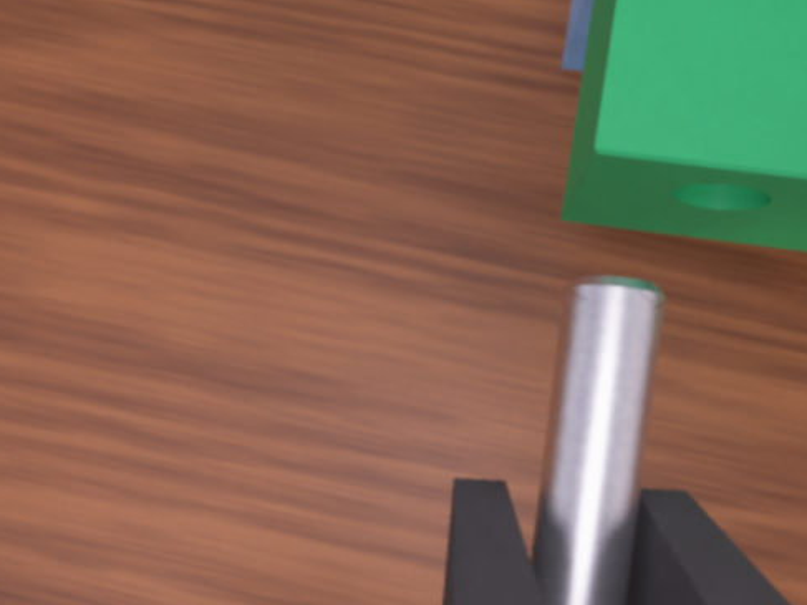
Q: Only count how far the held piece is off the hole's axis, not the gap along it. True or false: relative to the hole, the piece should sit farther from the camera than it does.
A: True
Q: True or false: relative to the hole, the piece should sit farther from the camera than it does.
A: True
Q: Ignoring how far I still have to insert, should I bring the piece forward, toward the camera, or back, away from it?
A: I should bring it back.
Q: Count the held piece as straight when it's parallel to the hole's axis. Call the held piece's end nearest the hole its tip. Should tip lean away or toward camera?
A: away
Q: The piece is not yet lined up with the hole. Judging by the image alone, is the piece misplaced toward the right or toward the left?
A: Toward the left
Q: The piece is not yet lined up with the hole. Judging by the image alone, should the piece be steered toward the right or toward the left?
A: Toward the right
